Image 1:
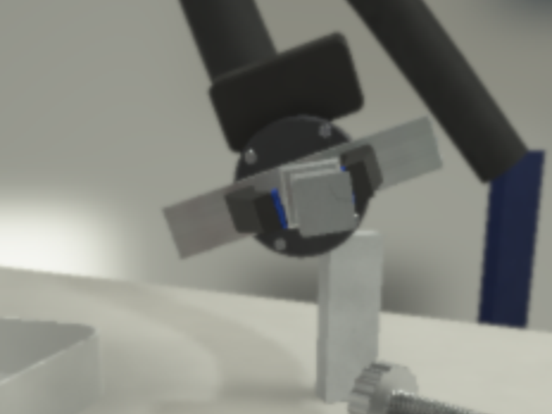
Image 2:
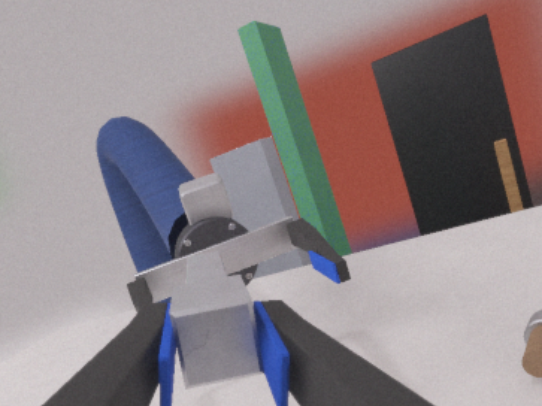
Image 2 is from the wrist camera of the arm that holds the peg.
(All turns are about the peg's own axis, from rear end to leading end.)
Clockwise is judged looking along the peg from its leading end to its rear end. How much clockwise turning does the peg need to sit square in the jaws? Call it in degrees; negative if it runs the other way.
-10.1
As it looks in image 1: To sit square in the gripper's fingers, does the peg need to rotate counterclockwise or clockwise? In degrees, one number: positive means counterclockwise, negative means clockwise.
10.1
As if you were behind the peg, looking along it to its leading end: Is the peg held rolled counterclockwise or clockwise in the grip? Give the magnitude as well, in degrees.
10.1° counterclockwise
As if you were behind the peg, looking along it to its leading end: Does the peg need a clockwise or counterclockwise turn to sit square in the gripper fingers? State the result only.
Clockwise
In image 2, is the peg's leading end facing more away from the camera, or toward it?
Away
